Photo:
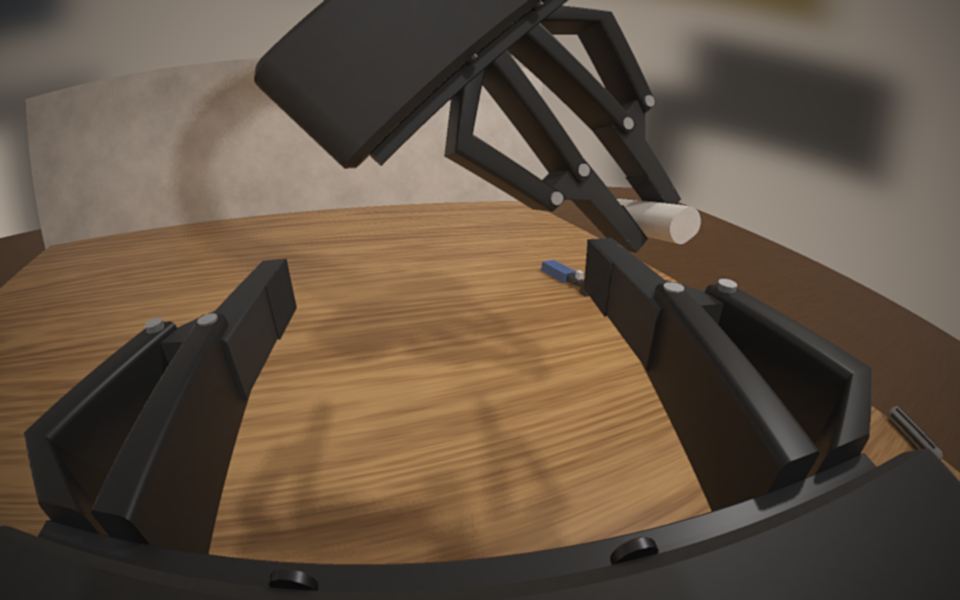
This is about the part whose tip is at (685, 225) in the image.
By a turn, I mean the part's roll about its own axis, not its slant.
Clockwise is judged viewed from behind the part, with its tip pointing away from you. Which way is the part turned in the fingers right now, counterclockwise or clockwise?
Counterclockwise
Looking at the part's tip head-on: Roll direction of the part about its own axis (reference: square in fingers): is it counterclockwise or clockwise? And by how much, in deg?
Clockwise, 13 deg
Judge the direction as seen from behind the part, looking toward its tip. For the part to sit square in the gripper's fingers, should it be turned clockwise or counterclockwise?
Clockwise
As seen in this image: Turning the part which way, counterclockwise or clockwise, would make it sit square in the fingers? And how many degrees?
Counterclockwise, 13 deg
